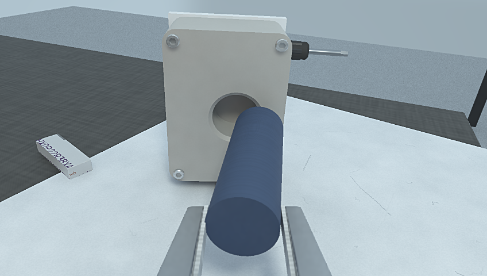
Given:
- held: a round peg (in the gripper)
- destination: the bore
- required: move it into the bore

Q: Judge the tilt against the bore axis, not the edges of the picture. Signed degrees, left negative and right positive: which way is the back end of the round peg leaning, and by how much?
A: -9°
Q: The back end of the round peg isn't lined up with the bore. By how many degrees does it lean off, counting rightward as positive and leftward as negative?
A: -9°
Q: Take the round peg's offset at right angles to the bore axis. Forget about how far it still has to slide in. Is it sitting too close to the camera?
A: No
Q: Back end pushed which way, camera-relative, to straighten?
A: Away from the camera.
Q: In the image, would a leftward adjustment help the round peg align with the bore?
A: Yes
